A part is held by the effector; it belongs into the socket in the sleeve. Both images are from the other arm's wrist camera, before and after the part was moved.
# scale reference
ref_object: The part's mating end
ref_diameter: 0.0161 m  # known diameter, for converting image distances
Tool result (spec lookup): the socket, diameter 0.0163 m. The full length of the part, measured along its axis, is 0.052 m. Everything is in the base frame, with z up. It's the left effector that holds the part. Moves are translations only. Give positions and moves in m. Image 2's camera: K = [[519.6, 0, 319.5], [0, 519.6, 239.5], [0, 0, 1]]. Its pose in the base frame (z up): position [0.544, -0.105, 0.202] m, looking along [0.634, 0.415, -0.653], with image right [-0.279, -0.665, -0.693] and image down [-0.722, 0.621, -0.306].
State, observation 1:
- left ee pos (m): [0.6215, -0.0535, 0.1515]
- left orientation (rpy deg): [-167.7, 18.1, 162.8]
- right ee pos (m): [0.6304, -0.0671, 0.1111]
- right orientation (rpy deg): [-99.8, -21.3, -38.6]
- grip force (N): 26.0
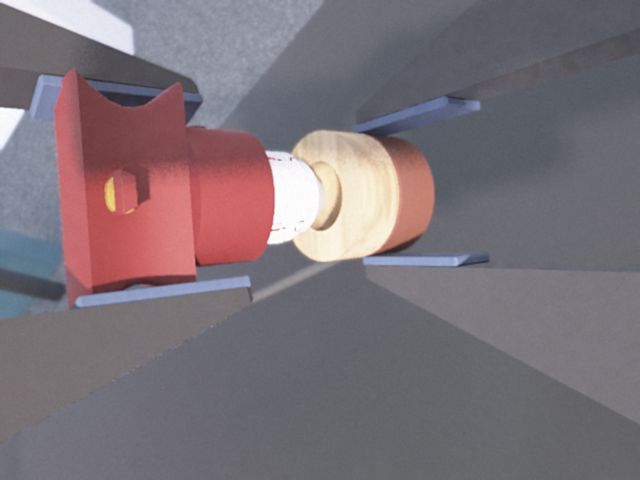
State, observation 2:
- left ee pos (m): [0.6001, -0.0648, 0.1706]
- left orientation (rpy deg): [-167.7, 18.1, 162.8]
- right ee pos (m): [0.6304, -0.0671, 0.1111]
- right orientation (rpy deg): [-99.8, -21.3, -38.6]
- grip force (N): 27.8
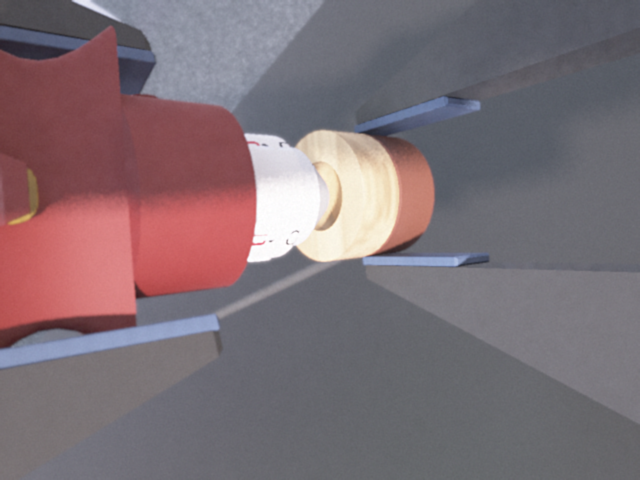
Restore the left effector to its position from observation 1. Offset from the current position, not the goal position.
[0.0214, 0.0113, -0.0191]
